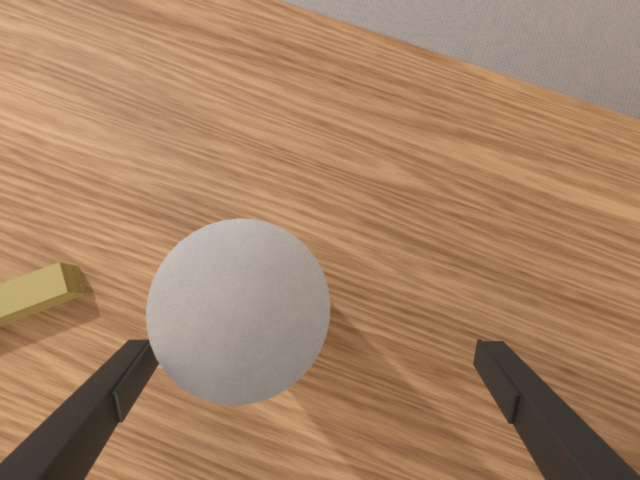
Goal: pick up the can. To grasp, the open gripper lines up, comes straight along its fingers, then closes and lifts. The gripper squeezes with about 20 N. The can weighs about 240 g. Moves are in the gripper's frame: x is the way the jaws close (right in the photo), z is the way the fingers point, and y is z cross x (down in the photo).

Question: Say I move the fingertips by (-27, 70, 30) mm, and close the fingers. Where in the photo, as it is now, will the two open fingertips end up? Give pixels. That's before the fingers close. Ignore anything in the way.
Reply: (143, 444) and (363, 445)

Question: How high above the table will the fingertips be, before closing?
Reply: 65 mm

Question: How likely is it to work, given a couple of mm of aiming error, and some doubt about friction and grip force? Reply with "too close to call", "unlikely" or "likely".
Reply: unlikely
